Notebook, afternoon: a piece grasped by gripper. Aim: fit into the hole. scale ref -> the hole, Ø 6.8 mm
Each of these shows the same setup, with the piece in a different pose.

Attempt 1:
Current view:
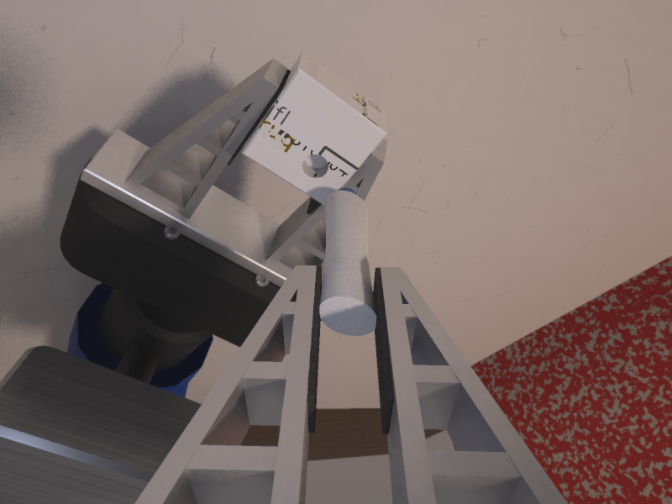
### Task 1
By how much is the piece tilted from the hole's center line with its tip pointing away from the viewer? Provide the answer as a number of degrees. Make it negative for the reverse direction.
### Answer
0.5
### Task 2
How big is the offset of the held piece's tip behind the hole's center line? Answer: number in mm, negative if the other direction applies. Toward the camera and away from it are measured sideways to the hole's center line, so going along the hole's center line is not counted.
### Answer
8.6
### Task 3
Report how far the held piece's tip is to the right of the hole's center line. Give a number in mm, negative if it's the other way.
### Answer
8.5
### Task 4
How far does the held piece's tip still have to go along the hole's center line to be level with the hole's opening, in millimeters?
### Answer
0.2 mm

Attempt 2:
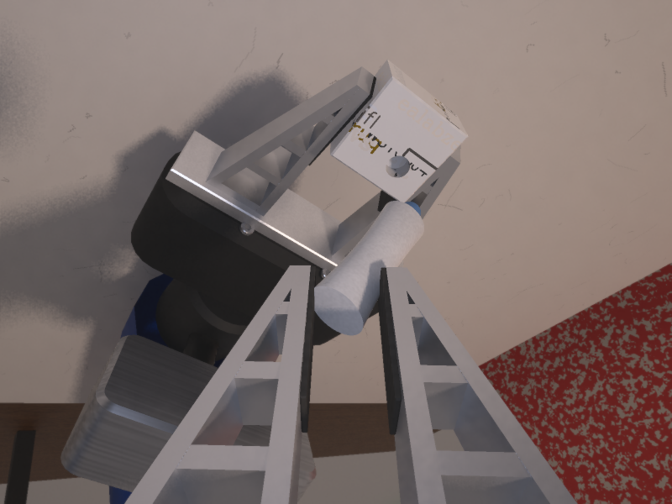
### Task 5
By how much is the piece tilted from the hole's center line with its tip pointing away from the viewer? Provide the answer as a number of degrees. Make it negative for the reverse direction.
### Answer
11.7
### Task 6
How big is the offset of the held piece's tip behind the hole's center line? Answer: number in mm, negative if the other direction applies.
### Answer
7.4
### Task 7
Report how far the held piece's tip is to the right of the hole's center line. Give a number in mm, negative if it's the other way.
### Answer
0.8
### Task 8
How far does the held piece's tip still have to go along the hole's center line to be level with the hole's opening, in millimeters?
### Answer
12.2 mm

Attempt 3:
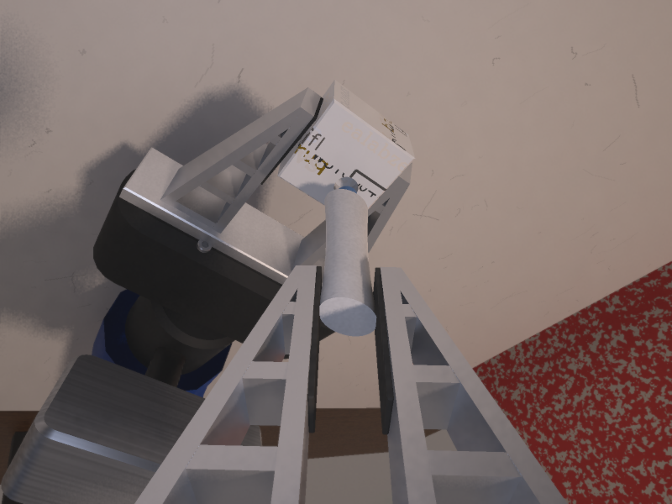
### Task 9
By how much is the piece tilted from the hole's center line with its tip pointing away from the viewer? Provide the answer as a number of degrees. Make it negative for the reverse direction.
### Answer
0.0
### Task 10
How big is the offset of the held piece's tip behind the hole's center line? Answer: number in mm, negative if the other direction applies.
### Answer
0.0
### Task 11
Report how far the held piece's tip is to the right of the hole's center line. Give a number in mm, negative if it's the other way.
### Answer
0.0
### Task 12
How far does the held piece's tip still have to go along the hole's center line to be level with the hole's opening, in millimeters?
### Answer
4.1 mm

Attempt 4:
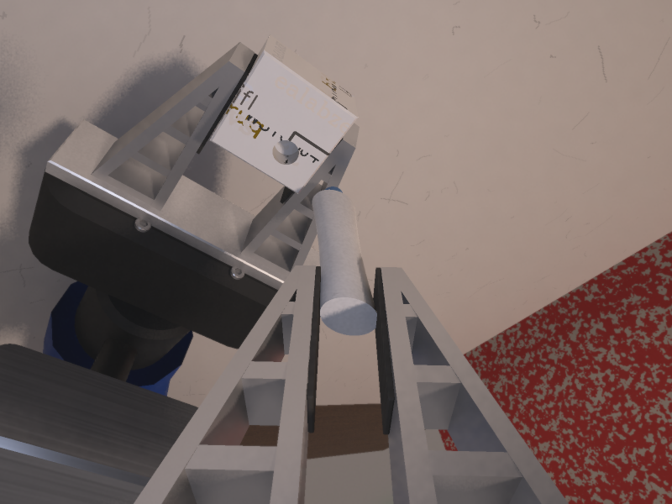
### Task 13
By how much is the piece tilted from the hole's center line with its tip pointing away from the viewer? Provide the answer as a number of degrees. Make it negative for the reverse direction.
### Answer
0.3
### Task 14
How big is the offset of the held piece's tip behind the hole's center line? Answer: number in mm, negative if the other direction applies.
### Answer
11.6
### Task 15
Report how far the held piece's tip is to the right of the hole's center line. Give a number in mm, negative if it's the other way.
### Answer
12.7
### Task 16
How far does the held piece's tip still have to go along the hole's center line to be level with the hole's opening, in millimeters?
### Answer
0.5 mm

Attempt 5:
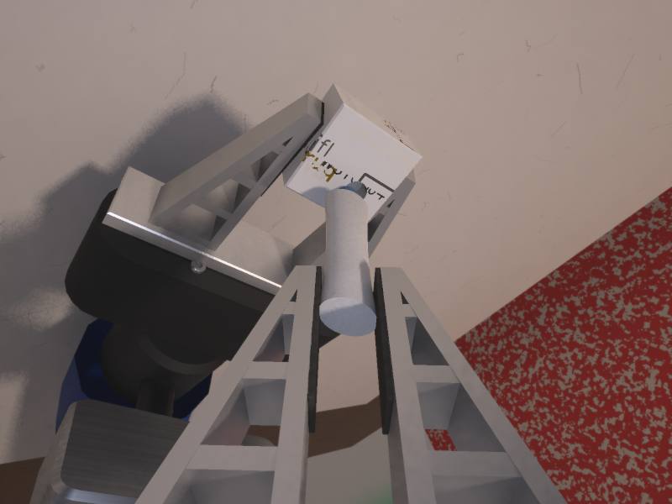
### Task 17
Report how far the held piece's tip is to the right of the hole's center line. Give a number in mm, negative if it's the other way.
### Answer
-2.4
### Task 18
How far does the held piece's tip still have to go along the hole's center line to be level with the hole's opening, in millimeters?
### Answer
0.6 mm

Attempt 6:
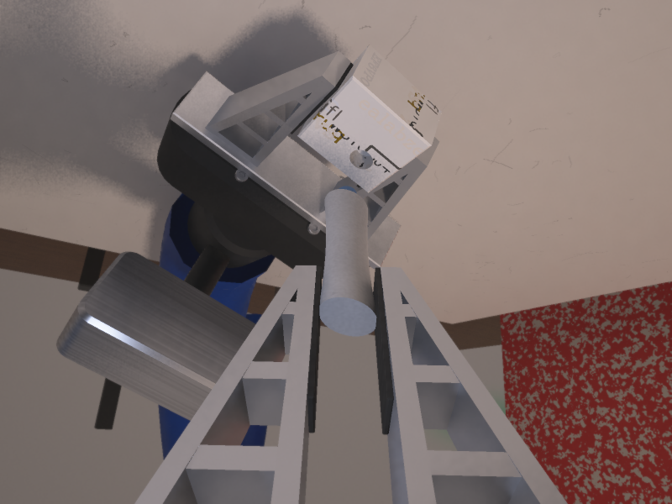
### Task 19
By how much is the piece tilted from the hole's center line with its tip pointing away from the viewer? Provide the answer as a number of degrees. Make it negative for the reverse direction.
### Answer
18.6
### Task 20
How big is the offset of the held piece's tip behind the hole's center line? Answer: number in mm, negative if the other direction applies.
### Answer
3.5
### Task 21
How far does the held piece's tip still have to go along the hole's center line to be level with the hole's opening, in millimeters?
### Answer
11.4 mm

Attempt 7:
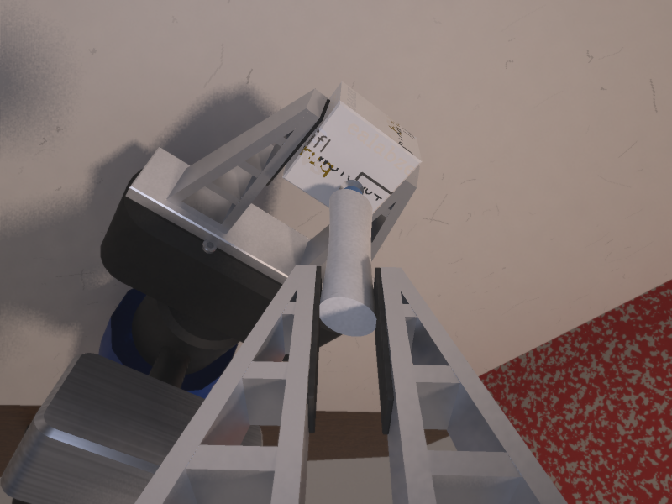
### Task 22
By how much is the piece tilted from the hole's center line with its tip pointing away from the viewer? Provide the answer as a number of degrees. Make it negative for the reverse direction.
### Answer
-0.2
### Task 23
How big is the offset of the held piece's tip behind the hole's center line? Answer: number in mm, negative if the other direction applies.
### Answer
0.2
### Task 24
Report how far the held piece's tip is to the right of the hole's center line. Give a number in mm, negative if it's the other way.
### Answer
0.0
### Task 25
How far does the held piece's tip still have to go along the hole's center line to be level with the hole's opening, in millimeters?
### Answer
2.1 mm

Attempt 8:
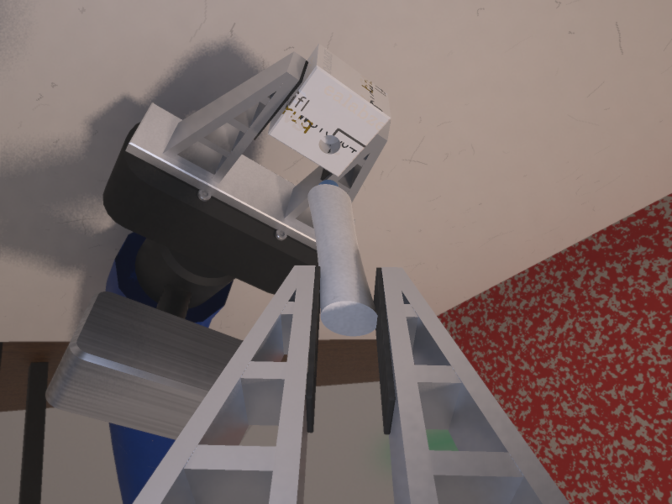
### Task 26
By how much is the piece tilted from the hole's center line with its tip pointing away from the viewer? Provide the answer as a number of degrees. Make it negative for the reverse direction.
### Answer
4.7
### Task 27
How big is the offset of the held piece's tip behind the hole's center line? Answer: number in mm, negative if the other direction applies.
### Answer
-2.2
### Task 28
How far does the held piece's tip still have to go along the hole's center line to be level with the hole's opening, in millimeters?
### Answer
25.3 mm
